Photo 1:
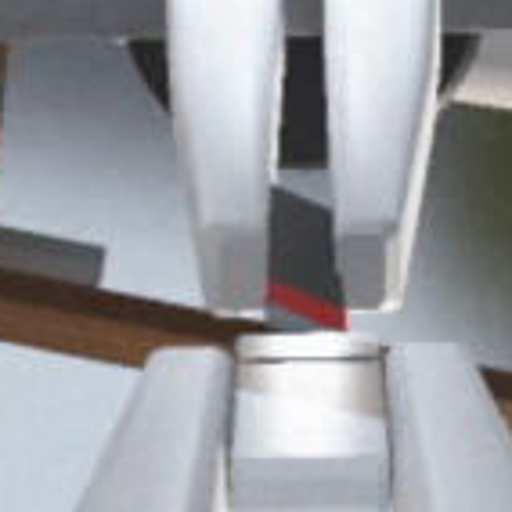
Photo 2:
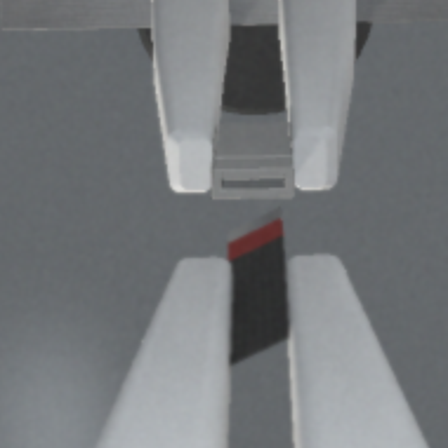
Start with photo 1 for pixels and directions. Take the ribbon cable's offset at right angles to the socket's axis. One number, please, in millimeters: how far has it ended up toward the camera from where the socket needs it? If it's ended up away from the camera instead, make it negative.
-2 mm
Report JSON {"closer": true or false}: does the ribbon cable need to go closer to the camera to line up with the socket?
{"closer": true}
